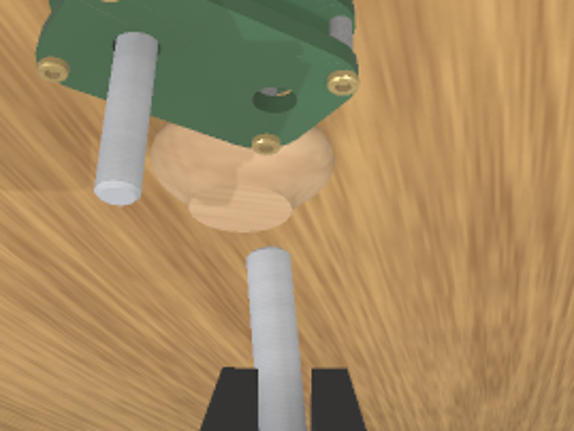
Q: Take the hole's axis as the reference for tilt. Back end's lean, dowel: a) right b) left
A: a
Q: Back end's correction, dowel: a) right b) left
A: b
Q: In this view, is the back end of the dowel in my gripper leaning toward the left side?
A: No
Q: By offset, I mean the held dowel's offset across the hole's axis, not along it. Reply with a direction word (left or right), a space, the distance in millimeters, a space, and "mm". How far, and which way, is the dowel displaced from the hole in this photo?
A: left 1 mm
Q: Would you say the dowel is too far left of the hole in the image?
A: Yes
